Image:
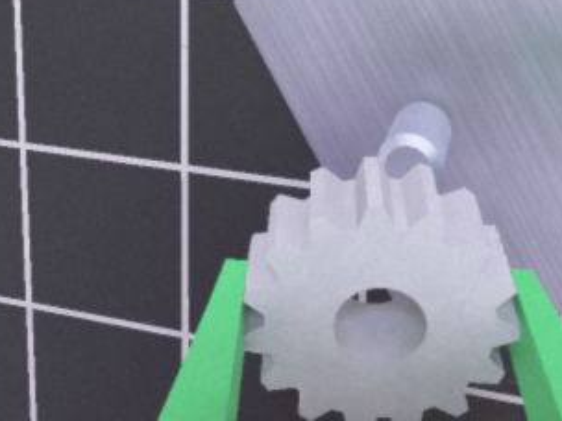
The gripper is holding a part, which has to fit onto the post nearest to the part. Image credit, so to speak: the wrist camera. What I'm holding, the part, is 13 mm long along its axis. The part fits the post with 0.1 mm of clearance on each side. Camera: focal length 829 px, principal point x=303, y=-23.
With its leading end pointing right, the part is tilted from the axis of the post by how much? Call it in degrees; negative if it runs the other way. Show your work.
Leading end at x=374, y=268
10 mm back along its center line: x=378, y=311
If it were straight, that would be at x=362, y=301
The difference has a component of 18.3 px right
At about 6.71 px/mm, that's 18.3 / 6.71 = 2.7 mm
Its back end leans asin(2.7 / 10) = 16° that way, so its leading end points left
Final answer: -16

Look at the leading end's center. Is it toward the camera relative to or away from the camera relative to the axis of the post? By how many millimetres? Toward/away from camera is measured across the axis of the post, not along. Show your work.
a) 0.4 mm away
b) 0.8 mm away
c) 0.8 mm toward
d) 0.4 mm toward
Leading end at x=374, y=268, post at x=407, y=167
Gap along the axis ≈ 40.7 mm
Pushed straight on, it lands at x=410, y=172
Its miss has a component of 3.3 px away from the camera
Scale that way ≈ 4.39 px/mm
Offset = 3.3 / 4.39 = 0.8 mm
Final answer: b

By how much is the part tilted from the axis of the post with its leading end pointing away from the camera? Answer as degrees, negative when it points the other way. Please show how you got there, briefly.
Leading end at x=374, y=268
10 mm back along its center line: x=378, y=311
If it were straight, that would be at x=362, y=301
The difference has a component of 3.7 px away from the camera
At about 5.79 px/mm, that's 3.7 / 5.79 = 0.6 mm
Its back end leans asin(0.6 / 10) = 3° that way, so its leading end points toward the camera
Final answer: -3

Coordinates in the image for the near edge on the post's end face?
x=415, y=147

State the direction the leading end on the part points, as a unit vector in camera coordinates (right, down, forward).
[0.02, -0.31, 0.95]

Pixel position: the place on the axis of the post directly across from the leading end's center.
x=371, y=262
